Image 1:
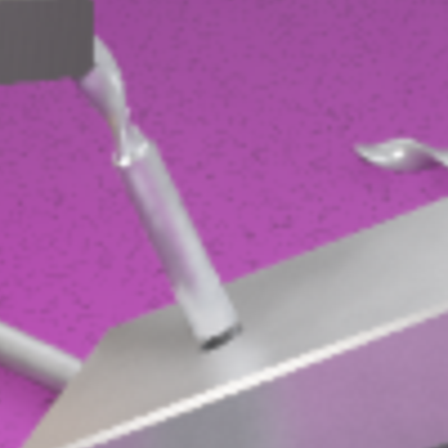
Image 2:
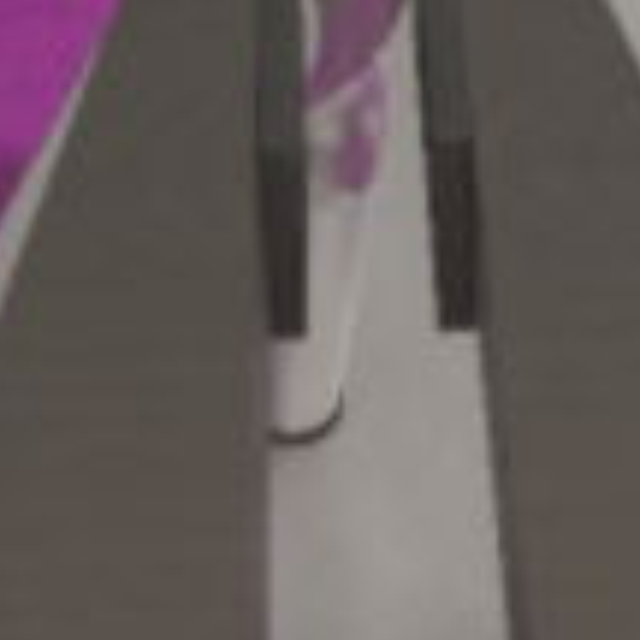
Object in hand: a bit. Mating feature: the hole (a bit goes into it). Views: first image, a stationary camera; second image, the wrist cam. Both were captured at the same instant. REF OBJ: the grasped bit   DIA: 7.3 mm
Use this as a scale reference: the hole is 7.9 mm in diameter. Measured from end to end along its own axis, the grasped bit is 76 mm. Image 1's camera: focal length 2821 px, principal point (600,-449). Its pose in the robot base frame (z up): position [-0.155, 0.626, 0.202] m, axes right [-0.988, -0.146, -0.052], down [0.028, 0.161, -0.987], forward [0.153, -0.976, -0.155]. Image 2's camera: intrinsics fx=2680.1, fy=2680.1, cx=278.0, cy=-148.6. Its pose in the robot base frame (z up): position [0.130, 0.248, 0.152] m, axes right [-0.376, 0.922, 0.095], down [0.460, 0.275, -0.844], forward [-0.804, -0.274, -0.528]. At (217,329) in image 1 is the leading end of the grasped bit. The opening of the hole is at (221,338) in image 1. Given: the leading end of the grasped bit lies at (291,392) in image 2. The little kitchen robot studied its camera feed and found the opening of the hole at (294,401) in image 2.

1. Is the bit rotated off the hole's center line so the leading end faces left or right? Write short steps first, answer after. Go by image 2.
Leading end at (291,392)
50 mm back along its center line: (344,24)
If it were straight, that would be at (254,28)
The difference has a component of 90.7 px right
At about 15.93 px/mm, that's 90.7 / 15.93 = 5.7 mm
Its back end leans asin(5.7 / 50) = 7° that way, so its leading end points left
So: left
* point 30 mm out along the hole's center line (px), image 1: (143,176)
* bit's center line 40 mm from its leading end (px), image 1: (117,119)
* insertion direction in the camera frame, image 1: [0.41, 0.91, 0.09]
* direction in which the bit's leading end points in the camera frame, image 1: [0.38, 0.90, 0.20]
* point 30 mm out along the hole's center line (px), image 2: (274,204)
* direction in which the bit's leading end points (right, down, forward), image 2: [-0.06, 0.62, 0.78]
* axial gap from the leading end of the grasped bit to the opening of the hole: 1.6 mm
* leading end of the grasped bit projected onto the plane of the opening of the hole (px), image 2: (292,401)
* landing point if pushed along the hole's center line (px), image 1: (221,338)

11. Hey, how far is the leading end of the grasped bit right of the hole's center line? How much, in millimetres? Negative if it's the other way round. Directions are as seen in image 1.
0.0
